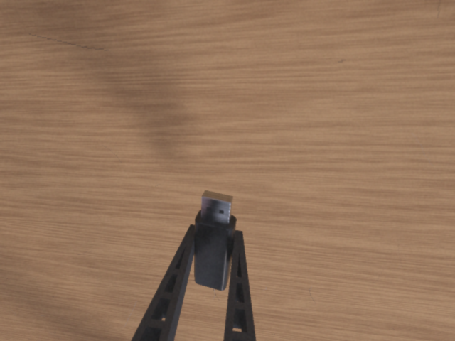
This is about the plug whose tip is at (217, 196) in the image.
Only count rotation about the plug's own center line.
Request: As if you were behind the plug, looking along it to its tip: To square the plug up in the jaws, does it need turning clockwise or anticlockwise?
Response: clockwise

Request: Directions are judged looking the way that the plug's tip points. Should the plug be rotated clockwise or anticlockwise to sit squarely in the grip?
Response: clockwise
